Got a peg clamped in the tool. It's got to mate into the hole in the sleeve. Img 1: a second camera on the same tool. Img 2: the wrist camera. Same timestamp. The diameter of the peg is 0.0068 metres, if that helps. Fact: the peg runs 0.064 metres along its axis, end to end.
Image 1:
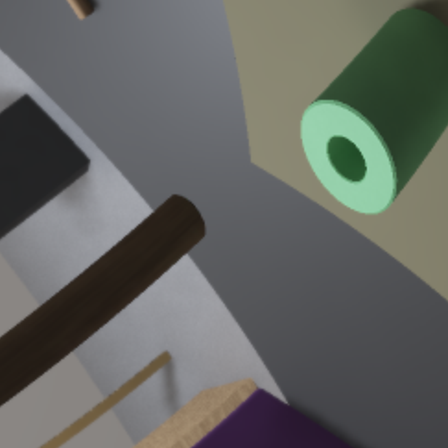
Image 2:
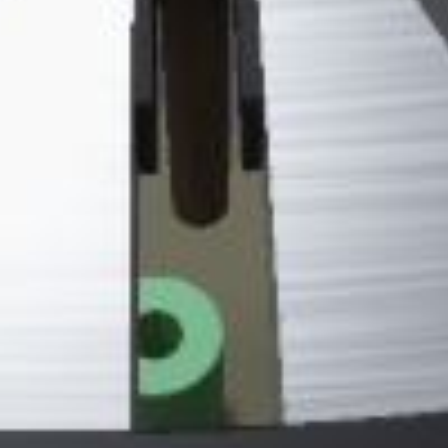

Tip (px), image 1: [188, 215]
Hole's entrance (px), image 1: [346, 159]
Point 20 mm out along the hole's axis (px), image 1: [267, 243]
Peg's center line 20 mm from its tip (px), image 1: [79, 309]
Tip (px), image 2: [200, 203]
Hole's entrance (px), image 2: [155, 335]
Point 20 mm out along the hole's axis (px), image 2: [149, 279]
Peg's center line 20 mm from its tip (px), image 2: [198, 131]
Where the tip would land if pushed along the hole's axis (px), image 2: [202, 283]
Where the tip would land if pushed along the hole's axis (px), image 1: [296, 113]
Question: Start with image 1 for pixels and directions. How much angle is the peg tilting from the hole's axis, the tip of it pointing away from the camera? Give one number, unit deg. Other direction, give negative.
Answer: 2
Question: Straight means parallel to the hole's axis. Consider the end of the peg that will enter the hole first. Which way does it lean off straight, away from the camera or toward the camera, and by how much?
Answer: Away from the camera, 2°
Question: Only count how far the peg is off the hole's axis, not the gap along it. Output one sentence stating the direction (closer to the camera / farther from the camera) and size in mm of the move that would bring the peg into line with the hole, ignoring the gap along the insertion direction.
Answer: Move it 2.3 mm closer to the camera.
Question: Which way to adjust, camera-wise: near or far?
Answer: Near.
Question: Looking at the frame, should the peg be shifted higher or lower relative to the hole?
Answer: Lower
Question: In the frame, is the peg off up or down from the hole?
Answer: up
